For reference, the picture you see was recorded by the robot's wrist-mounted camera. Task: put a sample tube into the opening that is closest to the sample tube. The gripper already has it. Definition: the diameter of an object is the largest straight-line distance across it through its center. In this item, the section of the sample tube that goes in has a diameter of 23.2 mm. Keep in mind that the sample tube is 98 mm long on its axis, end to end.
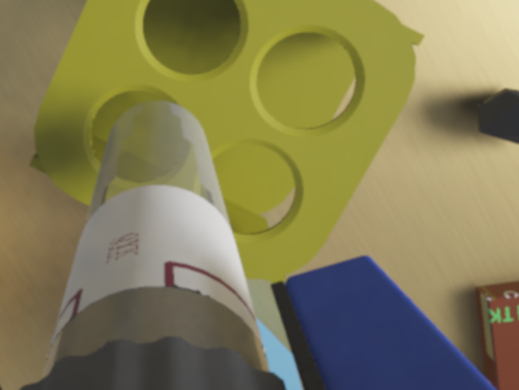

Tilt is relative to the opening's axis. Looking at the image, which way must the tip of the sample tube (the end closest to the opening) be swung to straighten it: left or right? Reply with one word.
right
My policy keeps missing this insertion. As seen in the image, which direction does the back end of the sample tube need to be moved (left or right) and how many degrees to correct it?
Left, 5 degrees
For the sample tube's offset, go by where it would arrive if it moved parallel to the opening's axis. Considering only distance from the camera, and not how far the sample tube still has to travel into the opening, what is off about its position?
It is too close to the camera
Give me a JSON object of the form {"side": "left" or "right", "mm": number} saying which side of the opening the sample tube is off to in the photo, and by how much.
{"side": "right", "mm": 6}
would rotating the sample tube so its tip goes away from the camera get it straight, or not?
yes
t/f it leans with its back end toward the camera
false
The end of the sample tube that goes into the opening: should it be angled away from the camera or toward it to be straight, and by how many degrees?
Away from the camera, 3°
